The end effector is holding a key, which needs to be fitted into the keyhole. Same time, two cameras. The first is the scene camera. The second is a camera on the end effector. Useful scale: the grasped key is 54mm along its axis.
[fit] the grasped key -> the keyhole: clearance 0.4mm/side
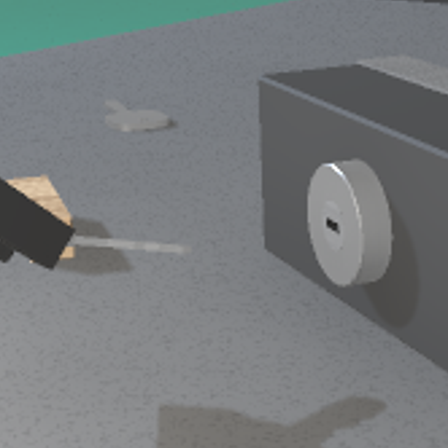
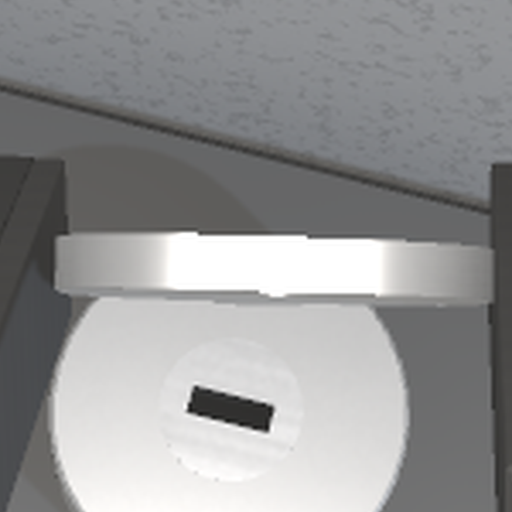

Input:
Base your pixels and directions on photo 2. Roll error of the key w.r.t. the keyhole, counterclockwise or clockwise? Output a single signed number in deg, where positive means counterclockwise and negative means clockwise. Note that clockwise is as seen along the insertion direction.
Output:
13

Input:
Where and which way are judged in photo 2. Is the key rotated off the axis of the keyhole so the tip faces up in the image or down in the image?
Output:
Up

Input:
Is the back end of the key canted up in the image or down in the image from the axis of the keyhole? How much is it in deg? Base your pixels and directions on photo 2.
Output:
Down, 13°
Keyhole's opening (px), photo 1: [333, 225]
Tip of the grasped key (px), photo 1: [189, 249]
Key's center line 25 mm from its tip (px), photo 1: [89, 241]
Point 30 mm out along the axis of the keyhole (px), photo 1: [222, 243]
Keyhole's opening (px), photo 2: [230, 409]
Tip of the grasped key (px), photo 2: [252, 292]
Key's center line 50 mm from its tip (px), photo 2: [278, 267]
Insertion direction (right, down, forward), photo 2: [-0.10, 0.35, 0.93]
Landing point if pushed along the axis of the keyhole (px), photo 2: [235, 404]
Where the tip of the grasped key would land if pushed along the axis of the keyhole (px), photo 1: [332, 227]

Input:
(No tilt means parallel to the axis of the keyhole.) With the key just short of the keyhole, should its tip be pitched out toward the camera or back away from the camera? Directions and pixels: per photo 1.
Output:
Out toward the camera
